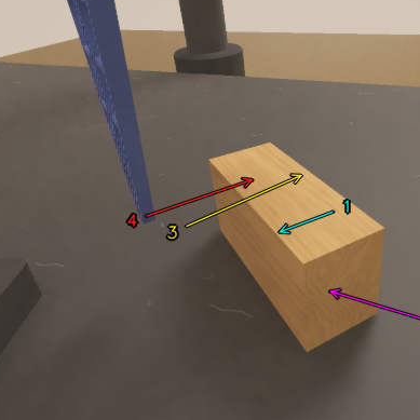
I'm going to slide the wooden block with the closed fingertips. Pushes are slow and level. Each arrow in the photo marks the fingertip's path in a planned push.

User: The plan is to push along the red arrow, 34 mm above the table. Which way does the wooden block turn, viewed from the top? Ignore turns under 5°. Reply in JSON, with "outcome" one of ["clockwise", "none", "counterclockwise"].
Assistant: {"outcome": "clockwise"}
